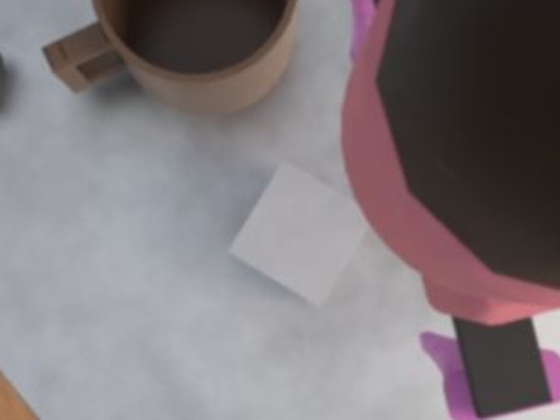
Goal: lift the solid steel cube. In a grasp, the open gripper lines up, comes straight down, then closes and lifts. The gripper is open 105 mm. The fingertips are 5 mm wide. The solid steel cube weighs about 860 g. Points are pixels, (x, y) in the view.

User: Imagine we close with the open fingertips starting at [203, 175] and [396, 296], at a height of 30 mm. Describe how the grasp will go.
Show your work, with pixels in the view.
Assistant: Way in: clear.
The fingers overlap it by 18 mm from their tips.
Width at the pads: 47 mm
Once gripped, the pads press on it head-on.
Weight: about 860 g
Center of mass: [300, 235], 2 mm horizontally from the middle of where it's gripped
The pads can hold that.
Answer: It's held firmly, and lifts cleanly.
